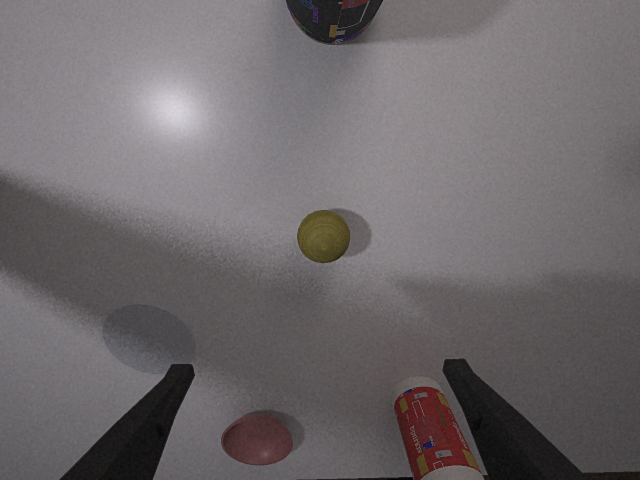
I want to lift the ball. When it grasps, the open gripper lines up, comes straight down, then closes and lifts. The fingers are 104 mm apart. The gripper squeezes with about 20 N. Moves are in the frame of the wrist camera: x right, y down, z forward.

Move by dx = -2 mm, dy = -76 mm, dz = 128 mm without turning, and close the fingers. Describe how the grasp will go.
A finger catches its edge, and pushes it aside.
